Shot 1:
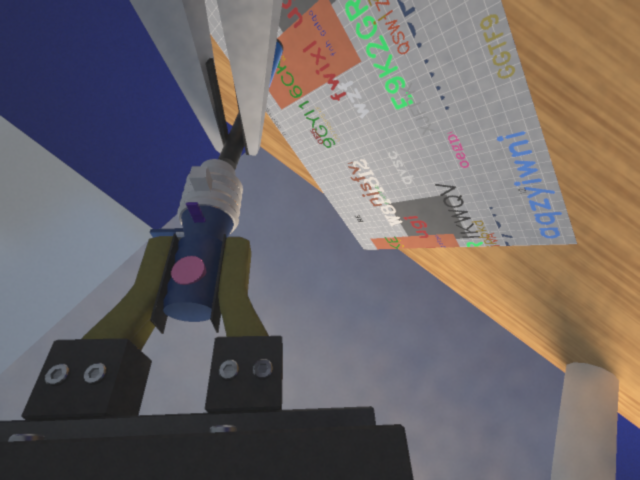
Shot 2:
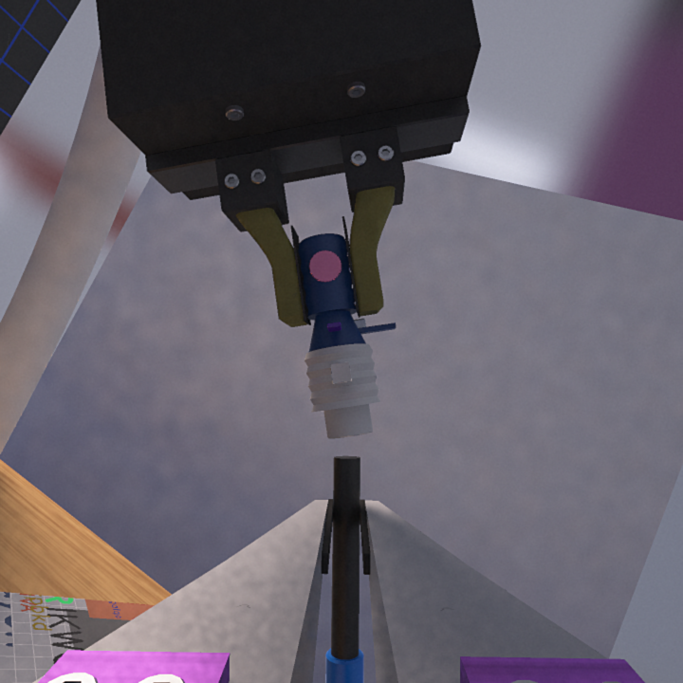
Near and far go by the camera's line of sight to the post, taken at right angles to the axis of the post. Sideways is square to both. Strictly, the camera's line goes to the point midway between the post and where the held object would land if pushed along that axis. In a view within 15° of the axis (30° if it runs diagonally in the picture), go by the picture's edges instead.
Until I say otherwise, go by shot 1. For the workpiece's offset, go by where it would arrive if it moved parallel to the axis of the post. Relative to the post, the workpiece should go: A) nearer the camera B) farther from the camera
B
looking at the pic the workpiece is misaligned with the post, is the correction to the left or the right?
to the right
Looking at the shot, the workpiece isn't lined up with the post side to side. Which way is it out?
Left
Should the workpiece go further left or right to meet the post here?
right
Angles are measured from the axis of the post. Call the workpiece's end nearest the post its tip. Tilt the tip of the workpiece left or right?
Right
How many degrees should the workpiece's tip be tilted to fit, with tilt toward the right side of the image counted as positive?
8°
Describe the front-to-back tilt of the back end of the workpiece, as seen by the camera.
Leaning toward the camera
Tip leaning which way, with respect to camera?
Away from the camera.
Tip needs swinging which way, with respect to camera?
Toward the camera.
